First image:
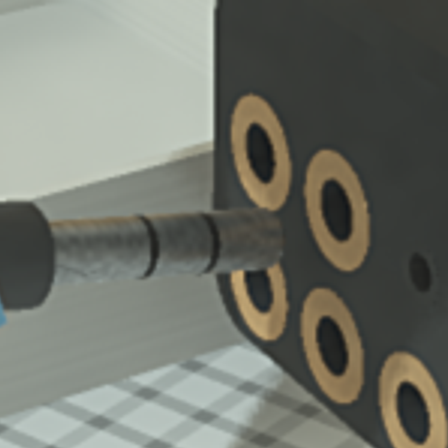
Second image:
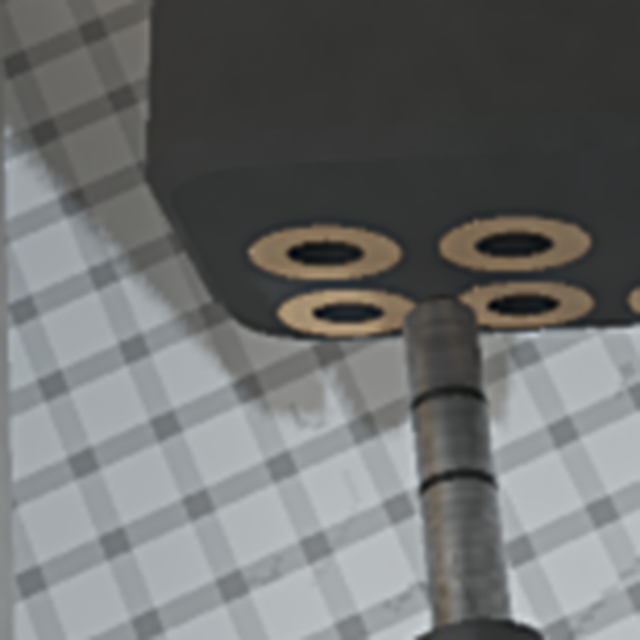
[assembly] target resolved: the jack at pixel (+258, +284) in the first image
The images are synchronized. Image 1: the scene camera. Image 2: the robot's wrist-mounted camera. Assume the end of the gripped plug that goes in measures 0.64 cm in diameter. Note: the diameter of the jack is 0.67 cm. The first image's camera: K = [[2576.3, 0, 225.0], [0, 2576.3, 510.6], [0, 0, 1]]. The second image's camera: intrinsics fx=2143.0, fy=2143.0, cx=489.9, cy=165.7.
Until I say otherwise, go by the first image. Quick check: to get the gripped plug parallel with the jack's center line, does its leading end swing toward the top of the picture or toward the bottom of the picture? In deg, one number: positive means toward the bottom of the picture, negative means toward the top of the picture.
-8

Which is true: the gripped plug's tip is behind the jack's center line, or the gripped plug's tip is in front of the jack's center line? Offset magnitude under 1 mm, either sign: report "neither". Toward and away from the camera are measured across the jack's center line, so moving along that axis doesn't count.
In front

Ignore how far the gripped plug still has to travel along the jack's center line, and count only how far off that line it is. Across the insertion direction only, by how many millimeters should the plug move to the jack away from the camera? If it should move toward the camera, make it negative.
+13.0 mm

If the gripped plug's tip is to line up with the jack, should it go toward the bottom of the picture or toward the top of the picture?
Down

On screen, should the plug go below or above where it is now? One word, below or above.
below

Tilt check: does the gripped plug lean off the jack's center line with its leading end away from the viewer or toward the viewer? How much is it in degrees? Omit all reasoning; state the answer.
11 deg away

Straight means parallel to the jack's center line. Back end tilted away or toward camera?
toward

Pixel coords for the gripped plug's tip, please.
(272, 237)

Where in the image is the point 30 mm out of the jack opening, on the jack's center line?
(8, 347)

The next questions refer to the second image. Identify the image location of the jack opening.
(348, 312)

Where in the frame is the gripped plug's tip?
(438, 309)

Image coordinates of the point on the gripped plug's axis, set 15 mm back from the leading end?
(455, 469)

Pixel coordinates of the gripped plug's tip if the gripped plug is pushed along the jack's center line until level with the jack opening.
(438, 269)

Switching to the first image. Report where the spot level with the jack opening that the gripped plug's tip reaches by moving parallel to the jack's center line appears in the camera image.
(302, 230)

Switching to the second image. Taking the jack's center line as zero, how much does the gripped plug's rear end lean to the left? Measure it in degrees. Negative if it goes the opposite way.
-4
